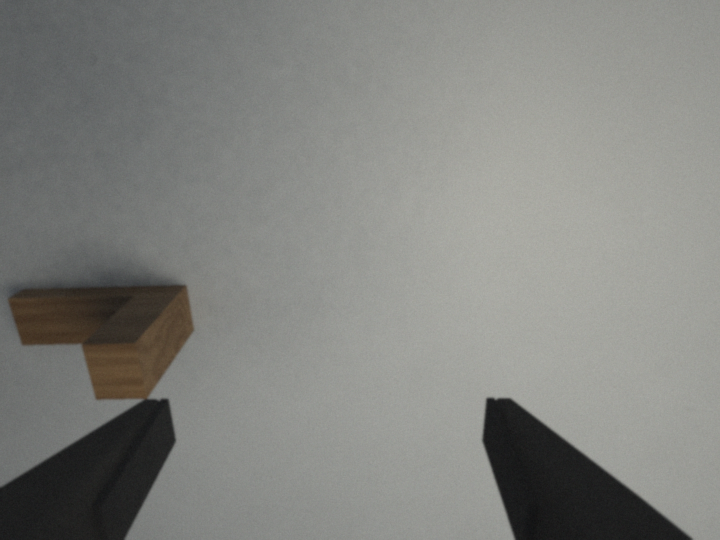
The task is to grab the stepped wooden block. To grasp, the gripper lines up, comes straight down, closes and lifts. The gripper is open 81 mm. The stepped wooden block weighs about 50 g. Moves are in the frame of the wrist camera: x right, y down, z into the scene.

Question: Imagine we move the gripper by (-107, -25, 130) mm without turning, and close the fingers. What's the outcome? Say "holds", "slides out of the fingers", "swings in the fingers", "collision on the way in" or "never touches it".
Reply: holds
